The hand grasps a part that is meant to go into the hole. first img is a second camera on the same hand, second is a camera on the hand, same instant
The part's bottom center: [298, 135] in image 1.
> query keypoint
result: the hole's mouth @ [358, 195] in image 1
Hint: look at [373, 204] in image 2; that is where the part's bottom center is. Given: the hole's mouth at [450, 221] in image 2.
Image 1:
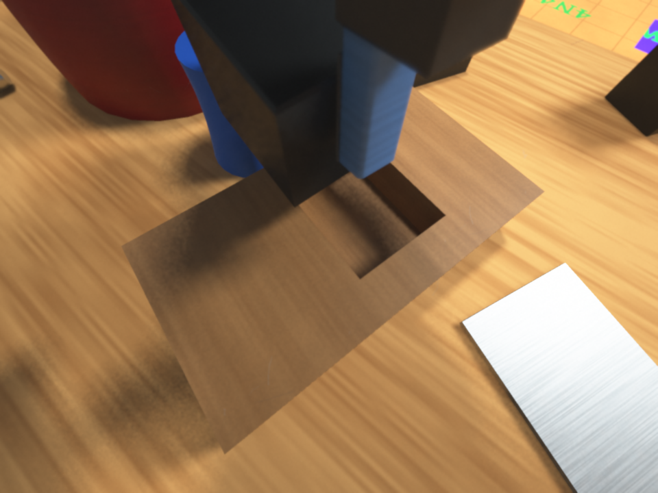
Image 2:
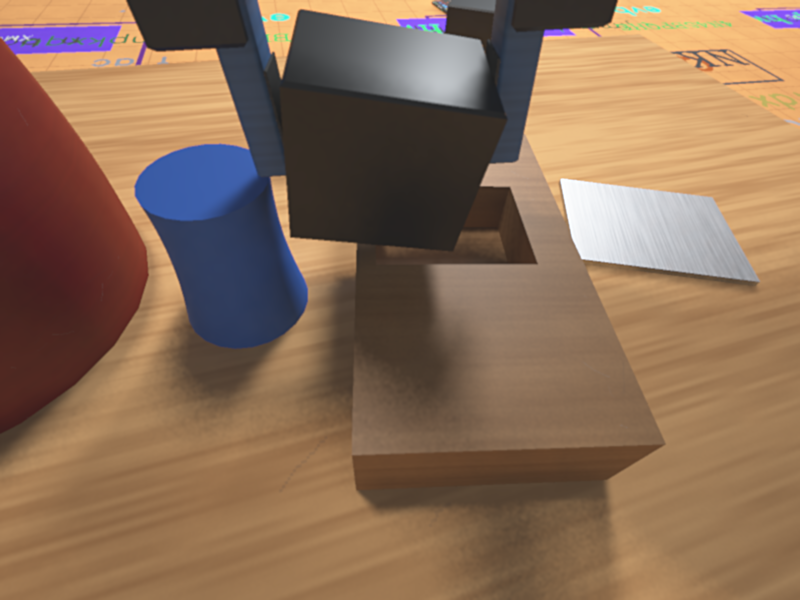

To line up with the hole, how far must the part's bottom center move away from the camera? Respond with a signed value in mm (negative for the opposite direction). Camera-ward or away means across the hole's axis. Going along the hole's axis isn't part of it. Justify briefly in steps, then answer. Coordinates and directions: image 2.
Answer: Image 2: bottom at [373, 204], hole at [450, 221]
Image 1: bottom at [298, 135], hole at [358, 195]
Let g be the gap along the axis, d the offset away from image 2's camera, and s the offset to the right in image 2
s ≈ -22.6 mm
In image 2 it looks 0.8 mm out along the axis: 0.77 g + 0.63 d + 0.07 s = 0.8
In image 1 it looks -22.2 mm across the axis (right is positive): 0.77 d + 0.64 s = -22.2
Solving: g = 11.3 mm, d = -10.0 mm
Answer: 10.0
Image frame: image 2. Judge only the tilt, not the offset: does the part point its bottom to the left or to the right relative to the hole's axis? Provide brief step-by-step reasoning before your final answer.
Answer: Bottom at [373, 204]
30 mm back along its center line: [390, 98]
If it were straight, that would be at [373, 92]
The difference has a component of 17.0 px to the right
At about 4.66 px/mm, that's 17.0 / 4.66 = 3.6 mm
Its back end leans asin(3.6 / 30) = 7° that way, so its bottom points to the left
Answer: left
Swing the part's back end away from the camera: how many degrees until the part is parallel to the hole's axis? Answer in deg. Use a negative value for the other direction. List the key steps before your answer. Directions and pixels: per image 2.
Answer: Bottom at [373, 204]
30 mm back along its center line: [390, 98]
If it were straight, that would be at [373, 92]
The difference has a component of 2.9 px nearer to the camera
At about 2.23 px/mm, that's 2.9 / 2.23 = 1.3 mm
Its back end leans asin(1.3 / 30) = 2° that way, so its bottom points further from the camera
Answer: 2
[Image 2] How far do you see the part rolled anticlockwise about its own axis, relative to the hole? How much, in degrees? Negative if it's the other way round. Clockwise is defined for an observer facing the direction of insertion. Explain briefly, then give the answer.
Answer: Across its bottom, its midline runs from [299, 197] to [443, 211]
Matched to the hole, that would run from [299, 197] to [443, 211]
So it's rolled about 0°
Answer: 0
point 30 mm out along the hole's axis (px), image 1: [370, 124]
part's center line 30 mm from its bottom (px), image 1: [288, 44]
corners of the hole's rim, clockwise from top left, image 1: [275, 176], [356, 130], [445, 215], [360, 279]
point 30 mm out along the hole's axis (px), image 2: [467, 129]
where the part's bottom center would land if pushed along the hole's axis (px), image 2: [373, 236]
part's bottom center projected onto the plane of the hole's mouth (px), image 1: [301, 159]
